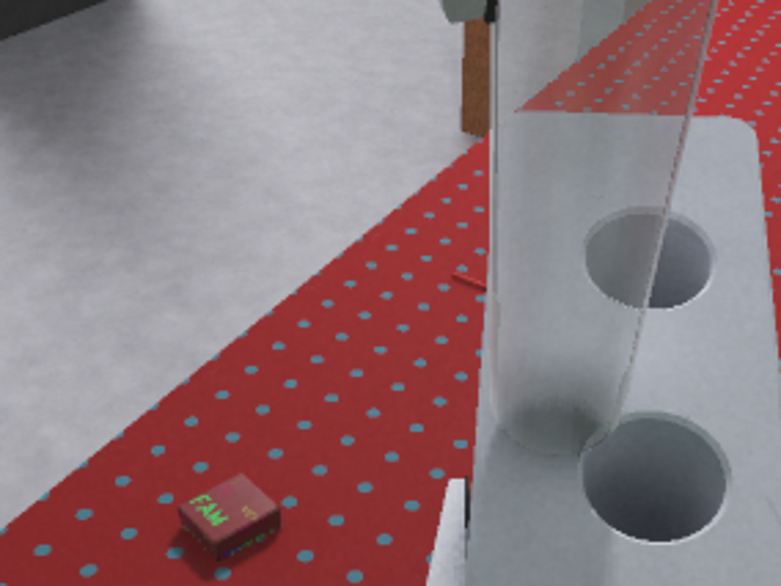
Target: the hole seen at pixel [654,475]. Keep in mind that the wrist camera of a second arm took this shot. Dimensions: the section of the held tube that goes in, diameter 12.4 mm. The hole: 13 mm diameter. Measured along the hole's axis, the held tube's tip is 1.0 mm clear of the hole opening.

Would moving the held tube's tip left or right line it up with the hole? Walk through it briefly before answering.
Tip at (556,403), hole at (654,475)
Gap along the axis ≈ 1.0 mm
Pushed straight in, it lands at (555,409)
Its miss has a component of 110.0 px left
Scale that way ≈ 10.88 px/mm
Offset = 110.0 / 10.88 = 10.1 mm
So: Right

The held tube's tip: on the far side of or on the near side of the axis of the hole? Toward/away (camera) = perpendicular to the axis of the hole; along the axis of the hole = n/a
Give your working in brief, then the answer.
Tip at (556,403), hole at (654,475)
Gap along the axis ≈ 1.0 mm
Pushed straight in, it lands at (555,409)
Its miss has a component of 46.8 px to the far side
Scale that way ≈ 9.16 px/mm
Offset = 46.8 / 9.16 = 5.1 mm
So: Far side

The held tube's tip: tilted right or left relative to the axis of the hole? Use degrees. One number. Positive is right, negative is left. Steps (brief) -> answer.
Tip at (556,403)
30 mm back along its center line: (587,133)
If it were straight, that would be at (585,131)
The difference has a component of 2.5 px right
At about 15.62 px/mm, that's 2.5 / 15.62 = 0.2 mm
Its tail end leans asin(0.2 / 30) = 0° that way
So: 0

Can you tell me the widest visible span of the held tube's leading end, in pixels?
120

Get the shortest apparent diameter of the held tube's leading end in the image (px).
99

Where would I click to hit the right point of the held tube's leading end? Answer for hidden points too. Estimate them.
(615,414)

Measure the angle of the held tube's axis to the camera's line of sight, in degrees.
35

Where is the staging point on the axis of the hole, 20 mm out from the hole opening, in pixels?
(698,332)

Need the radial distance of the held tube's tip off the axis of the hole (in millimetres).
11.3
